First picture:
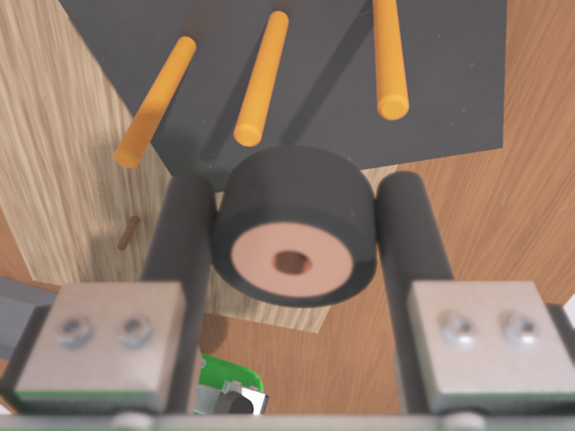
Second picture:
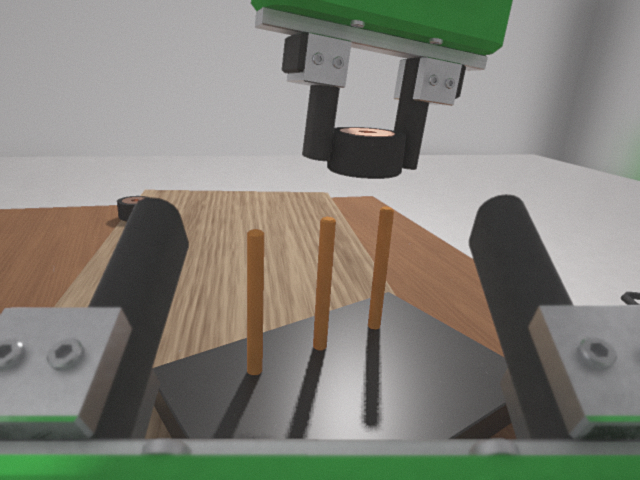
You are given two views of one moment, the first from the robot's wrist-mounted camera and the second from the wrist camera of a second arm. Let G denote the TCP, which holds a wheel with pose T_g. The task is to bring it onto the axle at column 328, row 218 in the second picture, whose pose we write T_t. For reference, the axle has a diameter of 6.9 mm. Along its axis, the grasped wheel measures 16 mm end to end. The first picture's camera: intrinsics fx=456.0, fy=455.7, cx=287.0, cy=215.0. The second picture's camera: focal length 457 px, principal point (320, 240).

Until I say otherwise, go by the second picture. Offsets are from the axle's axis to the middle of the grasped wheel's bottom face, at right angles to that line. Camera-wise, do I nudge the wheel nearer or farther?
nearer
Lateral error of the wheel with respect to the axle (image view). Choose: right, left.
Right
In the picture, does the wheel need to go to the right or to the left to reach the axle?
It needs to go to the left.
